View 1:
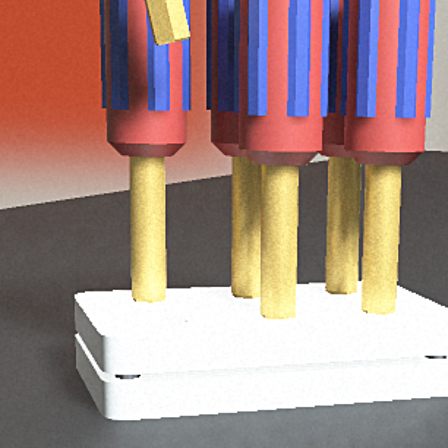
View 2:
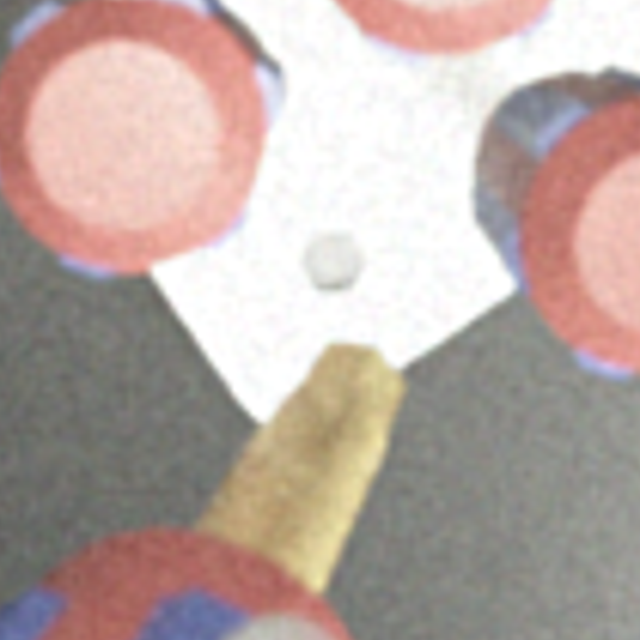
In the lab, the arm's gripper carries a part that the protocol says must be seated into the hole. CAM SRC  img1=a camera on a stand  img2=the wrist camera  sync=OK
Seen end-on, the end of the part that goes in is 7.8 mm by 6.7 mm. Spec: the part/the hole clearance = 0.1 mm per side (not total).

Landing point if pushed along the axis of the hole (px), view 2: [341, 258]
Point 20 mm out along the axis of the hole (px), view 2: [335, 296]
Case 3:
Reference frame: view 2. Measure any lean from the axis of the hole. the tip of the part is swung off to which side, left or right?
right
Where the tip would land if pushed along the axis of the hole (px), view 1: [174, 321]
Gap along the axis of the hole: 56.1 mm
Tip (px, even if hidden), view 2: [352, 381]
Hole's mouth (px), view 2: [333, 262]
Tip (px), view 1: [172, 42]
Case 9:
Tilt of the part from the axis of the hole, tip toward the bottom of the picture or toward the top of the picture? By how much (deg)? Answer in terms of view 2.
Up, 7°
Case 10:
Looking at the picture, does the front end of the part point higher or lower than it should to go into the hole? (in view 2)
higher
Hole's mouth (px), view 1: [170, 321]
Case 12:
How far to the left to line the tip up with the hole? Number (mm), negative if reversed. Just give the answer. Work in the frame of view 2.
0.8
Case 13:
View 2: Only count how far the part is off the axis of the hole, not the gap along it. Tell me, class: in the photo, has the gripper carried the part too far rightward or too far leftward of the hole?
It has carried it too far rightward.
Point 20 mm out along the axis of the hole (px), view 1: [169, 225]
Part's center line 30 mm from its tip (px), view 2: [256, 560]
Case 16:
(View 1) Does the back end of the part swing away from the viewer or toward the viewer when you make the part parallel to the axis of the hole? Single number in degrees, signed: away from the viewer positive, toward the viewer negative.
2
